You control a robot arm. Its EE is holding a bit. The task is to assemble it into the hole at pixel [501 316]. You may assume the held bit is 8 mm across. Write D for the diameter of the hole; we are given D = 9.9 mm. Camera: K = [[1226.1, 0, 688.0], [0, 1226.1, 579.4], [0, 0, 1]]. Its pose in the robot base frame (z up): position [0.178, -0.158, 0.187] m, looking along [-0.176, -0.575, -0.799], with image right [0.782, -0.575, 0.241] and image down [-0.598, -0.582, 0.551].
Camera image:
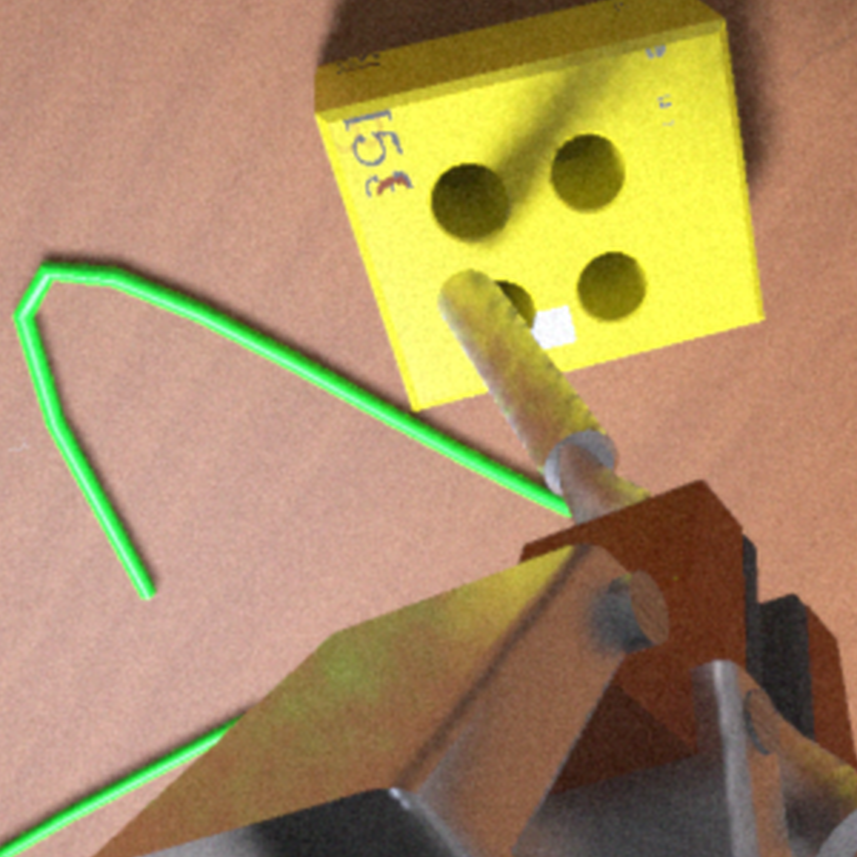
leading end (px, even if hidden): (466, 296)
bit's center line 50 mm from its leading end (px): (609, 505)
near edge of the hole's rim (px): (491, 282)
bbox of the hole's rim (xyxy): [464, 281, 536, 349]
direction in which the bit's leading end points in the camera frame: [-0.41, -0.57, 0.71]
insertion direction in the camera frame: [-0.24, -0.55, 0.80]
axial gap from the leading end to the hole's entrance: 0.95 cm
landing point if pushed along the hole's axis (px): (459, 270)
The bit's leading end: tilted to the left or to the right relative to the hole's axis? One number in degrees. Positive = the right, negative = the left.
-9
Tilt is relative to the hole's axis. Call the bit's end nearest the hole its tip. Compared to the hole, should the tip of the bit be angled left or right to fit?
Right.
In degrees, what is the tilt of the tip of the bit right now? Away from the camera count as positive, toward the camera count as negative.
-5°
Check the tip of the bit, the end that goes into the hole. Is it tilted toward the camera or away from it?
Toward the camera
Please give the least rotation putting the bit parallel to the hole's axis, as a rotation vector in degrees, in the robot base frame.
[-9, -6, 0]
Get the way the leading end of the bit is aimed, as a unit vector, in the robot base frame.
[-0.10, 0.16, -0.98]
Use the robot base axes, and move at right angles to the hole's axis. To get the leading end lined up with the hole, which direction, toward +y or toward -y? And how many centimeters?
-y, 0.84 cm
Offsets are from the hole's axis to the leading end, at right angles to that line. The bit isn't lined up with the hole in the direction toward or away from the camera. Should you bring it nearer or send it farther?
Farther
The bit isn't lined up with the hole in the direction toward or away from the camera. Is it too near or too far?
Too near
